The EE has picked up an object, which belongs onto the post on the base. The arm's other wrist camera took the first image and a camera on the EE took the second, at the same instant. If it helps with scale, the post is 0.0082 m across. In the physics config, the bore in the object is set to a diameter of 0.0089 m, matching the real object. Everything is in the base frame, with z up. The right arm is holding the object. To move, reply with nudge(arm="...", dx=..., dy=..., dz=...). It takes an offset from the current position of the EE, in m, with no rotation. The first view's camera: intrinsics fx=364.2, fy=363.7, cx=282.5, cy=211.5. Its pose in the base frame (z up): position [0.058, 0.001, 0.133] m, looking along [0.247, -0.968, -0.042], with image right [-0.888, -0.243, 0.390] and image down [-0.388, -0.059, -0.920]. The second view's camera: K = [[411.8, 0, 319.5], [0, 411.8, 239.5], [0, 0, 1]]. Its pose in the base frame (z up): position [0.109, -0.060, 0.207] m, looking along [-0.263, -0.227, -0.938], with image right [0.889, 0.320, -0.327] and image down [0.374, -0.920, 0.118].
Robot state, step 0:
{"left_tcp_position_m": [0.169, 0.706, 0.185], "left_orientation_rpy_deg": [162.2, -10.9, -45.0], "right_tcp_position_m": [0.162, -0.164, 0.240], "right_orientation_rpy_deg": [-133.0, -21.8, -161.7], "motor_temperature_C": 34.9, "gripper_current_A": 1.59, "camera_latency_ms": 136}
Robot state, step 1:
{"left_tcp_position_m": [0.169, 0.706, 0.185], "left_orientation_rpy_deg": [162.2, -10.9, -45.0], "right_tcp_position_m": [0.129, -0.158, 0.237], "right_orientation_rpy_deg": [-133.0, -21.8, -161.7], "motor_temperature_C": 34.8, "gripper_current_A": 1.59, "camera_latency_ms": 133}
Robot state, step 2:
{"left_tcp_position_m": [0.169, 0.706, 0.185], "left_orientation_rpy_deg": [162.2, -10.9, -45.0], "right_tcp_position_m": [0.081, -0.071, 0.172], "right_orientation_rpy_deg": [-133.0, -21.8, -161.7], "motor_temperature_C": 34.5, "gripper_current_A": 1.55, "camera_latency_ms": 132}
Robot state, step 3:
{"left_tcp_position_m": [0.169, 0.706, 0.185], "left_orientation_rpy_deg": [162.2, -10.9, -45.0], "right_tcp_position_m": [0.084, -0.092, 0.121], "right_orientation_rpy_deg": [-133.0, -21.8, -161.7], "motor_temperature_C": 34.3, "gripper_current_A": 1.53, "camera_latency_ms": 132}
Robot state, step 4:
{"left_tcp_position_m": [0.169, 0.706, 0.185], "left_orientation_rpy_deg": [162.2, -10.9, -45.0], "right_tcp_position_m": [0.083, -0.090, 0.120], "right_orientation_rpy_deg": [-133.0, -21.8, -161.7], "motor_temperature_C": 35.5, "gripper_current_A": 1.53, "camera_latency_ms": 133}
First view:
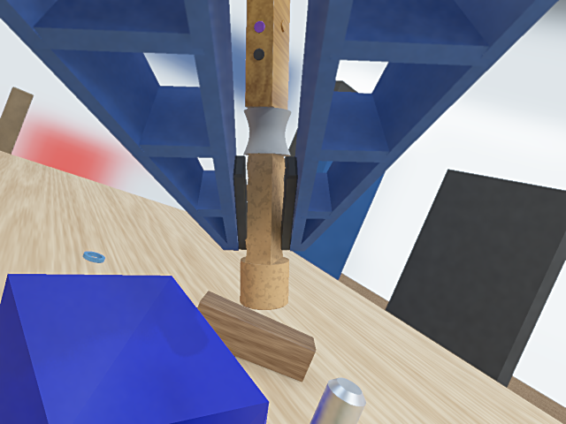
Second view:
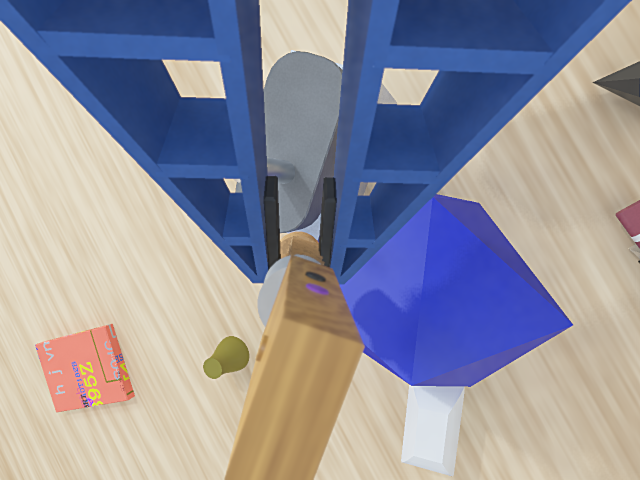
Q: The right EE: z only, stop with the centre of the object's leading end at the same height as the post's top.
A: nudge(arm="right", dx=0.000, dy=0.000, dz=-0.003)

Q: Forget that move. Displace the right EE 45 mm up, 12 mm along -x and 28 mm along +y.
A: nudge(arm="right", dx=-0.012, dy=0.028, dz=0.045)
